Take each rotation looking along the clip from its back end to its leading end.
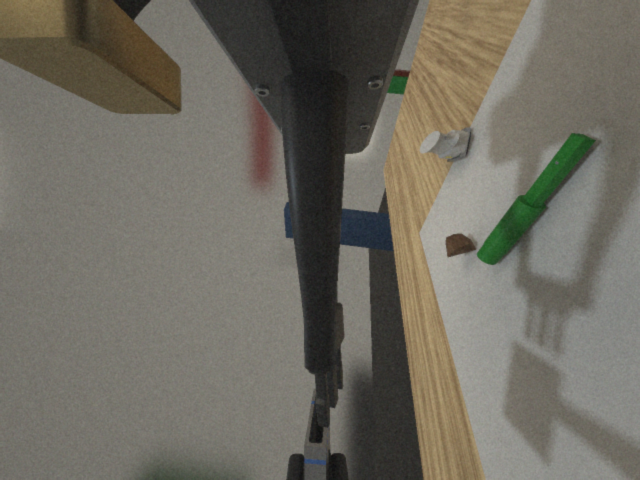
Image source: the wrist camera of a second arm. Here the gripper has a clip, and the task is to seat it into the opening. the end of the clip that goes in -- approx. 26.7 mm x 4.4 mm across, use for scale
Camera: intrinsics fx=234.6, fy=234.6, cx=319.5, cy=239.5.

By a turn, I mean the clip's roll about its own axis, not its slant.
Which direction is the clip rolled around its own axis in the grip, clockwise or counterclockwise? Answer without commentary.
clockwise

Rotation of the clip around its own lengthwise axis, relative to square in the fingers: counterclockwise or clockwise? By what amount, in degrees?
14° clockwise
